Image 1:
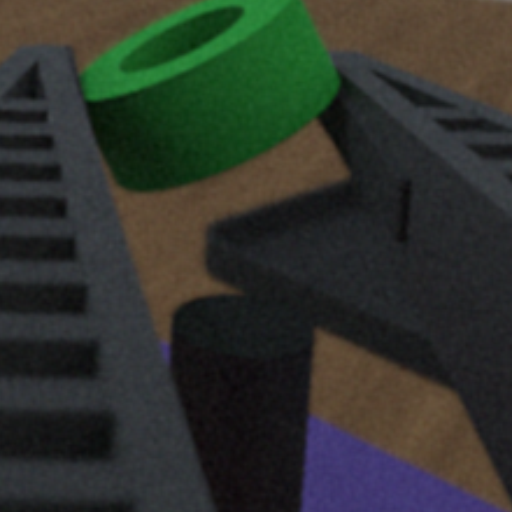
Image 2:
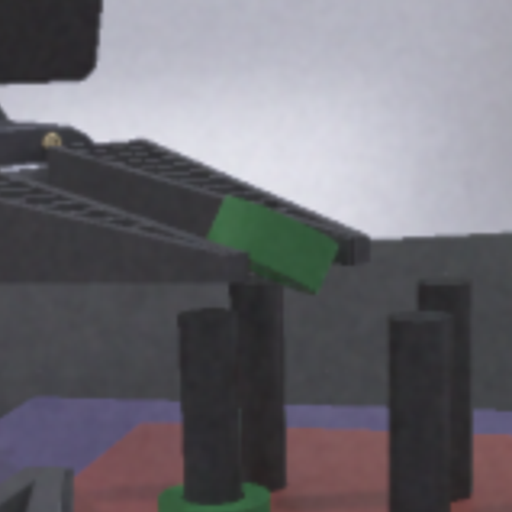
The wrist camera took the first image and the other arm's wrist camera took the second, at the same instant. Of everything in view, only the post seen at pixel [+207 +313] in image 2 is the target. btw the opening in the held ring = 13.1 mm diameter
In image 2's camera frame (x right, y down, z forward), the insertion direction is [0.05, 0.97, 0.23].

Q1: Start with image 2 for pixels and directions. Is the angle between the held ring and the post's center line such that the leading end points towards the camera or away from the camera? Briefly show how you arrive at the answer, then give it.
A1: If it were straight, the held ring would be seen about 81° from end-on
It's seen about 95° from end-on
Its top leans 95 - 81 = 14° away from the camera, so its leading end points towards the camera
Answer: towards
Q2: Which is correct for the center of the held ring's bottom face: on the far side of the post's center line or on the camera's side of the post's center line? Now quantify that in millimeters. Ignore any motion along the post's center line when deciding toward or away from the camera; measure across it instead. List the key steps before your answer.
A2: Image 2: leading end at [260, 271], post at [207, 313]
Image 1: leading end at [226, 130], post at [242, 324]
Let g be the gap along the axis, d the offset away from image 2's camera, and s the offset to the right in image 2
s ≈ 10.5 mm
In image 2 it looks 7.6 mm out along the axis: 0.98 g + 0.17 d = 7.6
In image 1 it looks 17.7 mm out along the axis: 0.9 g - 0.39 d + 0.18 s = 17.7
Solving: g = 10.6 mm, d = -16.2 mm
Answer: camera's side, 16.2 mm
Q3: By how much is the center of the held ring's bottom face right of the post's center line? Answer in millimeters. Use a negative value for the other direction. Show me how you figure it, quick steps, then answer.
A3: Leading end at [260, 271], post at [207, 313]
Gap along the axis ≈ 10.6 mm
Pushed straight on, it lands at [261, 326]
Its miss has a component of 53.6 px right
Scale that way ≈ 5.13 px/mm
Offset = 53.6 / 5.13 = 10.4 mm
Answer: 10.4
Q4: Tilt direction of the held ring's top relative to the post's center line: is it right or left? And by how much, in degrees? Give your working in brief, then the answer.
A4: Leading end at [260, 271]
10 mm back along its center line: [281, 222]
If it were straight, that would be at [258, 217]
The difference has a component of 23.0 px right
At about 5.35 px/mm, that's 23.0 / 5.35 = 4.3 mm
Its top leans asin(4.3 / 10) = 25° that way, so its leading end points left
Answer: right, 25°
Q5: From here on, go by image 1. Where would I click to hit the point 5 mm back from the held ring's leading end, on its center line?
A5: [203, 84]
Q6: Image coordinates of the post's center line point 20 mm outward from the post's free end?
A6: [257, 100]
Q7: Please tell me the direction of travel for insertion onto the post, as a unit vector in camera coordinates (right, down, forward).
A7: [-0.02, 0.97, 0.24]
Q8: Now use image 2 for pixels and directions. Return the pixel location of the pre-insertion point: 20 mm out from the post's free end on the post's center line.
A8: [204, 213]
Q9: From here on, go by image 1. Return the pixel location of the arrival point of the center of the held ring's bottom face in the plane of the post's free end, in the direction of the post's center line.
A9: [220, 235]
